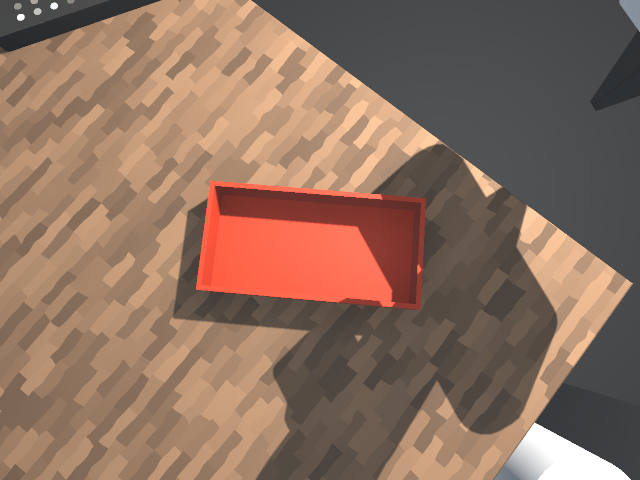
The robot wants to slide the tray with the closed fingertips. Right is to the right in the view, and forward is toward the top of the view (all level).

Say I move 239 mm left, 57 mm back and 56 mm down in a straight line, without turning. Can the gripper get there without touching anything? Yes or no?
No
